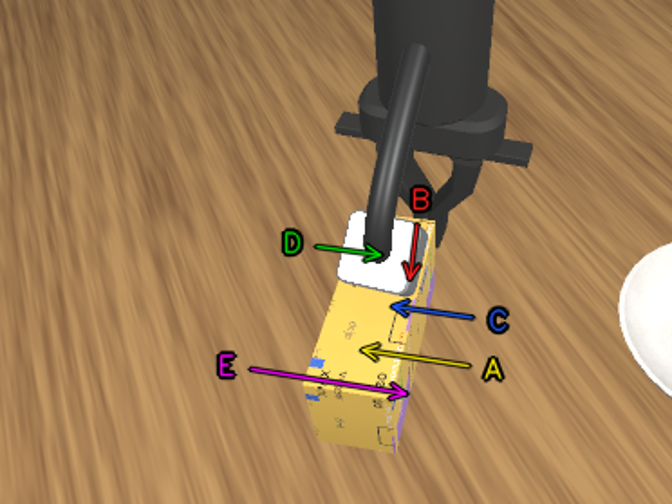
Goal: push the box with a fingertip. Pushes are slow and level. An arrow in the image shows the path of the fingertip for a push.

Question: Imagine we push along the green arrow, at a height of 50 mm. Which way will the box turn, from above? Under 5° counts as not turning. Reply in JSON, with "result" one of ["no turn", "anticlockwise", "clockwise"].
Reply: {"result": "clockwise"}

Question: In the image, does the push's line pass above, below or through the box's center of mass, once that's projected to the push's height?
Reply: Above it

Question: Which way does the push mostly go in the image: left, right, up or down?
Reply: right

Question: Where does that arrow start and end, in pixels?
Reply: From (316, 246) to (380, 255)
